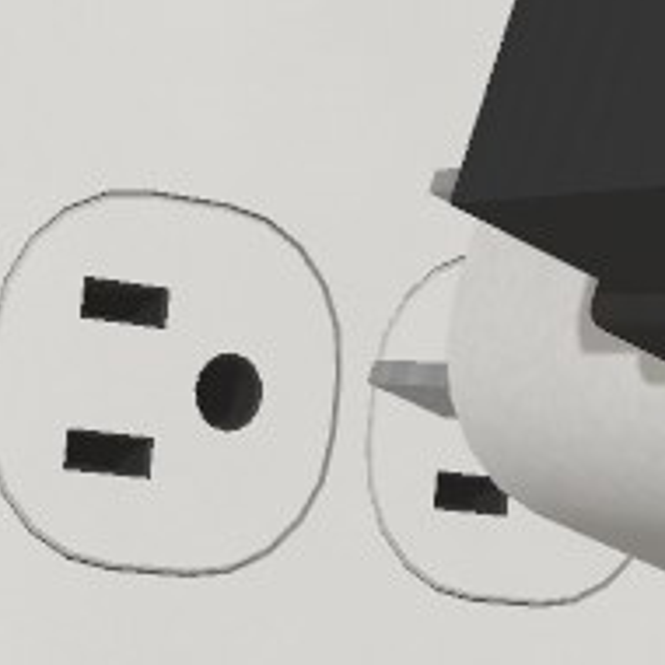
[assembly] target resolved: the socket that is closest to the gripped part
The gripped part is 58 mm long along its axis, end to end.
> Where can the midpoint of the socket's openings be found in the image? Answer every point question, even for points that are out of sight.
[170, 384]
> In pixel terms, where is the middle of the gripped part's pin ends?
[497, 324]
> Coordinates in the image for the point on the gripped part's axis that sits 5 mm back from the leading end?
[555, 324]
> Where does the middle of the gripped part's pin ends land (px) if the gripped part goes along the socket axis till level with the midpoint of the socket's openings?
[163, 321]
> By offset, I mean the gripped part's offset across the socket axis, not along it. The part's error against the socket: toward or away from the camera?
Toward
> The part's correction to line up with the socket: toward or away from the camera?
Away
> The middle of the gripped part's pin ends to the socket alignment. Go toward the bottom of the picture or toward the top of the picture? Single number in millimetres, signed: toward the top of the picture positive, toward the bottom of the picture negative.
-5.3
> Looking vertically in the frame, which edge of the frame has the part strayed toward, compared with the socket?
The top edge
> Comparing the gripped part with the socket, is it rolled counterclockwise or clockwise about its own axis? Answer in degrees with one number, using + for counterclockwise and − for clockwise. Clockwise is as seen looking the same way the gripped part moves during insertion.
-14.4
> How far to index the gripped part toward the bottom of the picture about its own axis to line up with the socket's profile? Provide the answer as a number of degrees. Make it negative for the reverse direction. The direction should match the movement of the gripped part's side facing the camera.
+14.4
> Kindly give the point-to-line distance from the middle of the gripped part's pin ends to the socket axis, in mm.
5.4 mm
